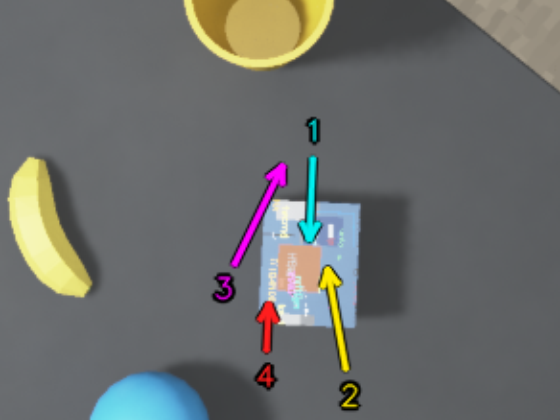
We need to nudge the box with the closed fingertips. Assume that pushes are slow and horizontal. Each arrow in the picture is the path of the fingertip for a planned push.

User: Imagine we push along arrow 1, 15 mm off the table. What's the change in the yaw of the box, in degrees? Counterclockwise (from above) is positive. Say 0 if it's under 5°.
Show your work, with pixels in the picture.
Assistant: The push goes from (313, 158) to (309, 239).
In the picture, it goes mostly down.
The center of mass is at (308, 261).
The push's line passes through the center of mass.
Pushing down, through the center of mass, slides it with almost no turn.
Answer: 0
